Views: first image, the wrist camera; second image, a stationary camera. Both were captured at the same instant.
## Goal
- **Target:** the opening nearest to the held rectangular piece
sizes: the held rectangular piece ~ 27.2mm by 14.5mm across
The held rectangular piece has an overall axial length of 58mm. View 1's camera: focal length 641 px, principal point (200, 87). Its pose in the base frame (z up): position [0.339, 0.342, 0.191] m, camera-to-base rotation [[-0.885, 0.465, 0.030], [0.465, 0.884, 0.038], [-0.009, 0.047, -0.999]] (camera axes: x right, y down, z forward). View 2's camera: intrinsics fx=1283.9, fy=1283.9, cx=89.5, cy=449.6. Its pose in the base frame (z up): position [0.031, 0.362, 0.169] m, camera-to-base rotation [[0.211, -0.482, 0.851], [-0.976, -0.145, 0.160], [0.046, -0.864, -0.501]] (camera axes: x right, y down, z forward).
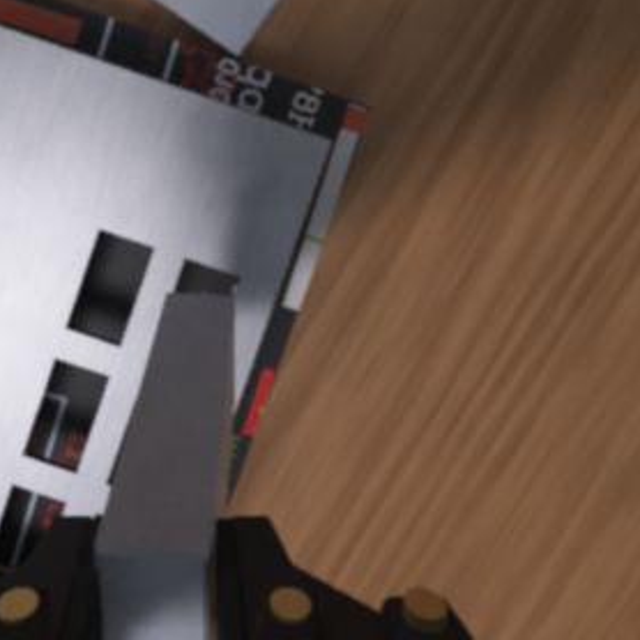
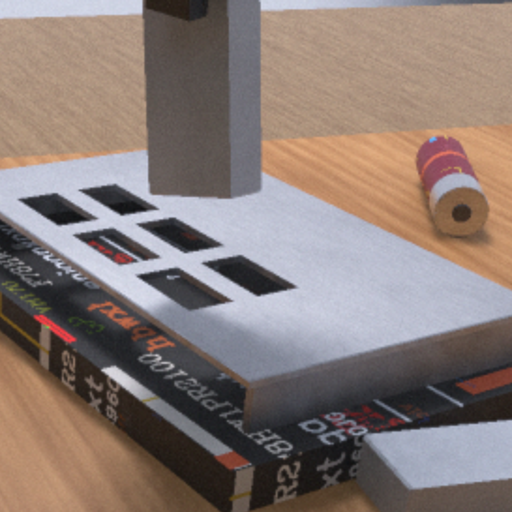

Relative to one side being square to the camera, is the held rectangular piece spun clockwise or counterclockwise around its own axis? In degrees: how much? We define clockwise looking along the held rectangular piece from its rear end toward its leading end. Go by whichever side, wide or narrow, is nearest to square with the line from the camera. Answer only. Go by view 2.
36° clockwise
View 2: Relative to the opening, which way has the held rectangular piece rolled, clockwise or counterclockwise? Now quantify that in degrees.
18° counterclockwise
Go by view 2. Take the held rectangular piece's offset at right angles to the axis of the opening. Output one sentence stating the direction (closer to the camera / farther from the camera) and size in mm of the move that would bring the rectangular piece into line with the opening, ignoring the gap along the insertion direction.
Move it 5 mm farther from the camera.
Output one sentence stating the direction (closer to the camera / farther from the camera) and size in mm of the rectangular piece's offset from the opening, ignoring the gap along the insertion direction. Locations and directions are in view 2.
The rectangular piece is 5 mm closer to the camera.
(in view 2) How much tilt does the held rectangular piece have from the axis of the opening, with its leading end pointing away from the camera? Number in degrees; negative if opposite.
-12
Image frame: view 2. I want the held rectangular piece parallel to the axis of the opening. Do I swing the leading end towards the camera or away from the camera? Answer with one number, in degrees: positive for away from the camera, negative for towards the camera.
+12
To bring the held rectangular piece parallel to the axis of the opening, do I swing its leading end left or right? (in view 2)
left
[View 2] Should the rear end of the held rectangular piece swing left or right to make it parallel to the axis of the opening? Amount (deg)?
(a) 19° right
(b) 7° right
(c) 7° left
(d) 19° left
b
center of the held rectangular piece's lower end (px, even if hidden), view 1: (201, 348)
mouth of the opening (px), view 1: (195, 317)
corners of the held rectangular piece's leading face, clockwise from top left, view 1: (170, 293), (232, 297), (231, 401), (172, 396)
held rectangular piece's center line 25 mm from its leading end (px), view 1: (186, 439)
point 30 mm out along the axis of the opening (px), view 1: (192, 374)
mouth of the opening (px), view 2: (183, 288)
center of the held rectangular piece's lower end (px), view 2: (204, 193)
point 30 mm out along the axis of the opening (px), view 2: (192, 187)
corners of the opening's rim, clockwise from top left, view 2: (134, 275), (177, 266), (234, 301), (189, 310)
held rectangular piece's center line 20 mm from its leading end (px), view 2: (203, 118)
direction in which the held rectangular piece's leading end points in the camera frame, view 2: [0.05, 0.95, 0.31]
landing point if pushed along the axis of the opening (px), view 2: (195, 295)
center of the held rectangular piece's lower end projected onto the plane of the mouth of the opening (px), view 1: (202, 296)
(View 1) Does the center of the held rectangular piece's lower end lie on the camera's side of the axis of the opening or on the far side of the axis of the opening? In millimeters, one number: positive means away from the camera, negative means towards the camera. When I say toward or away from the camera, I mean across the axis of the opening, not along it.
-6
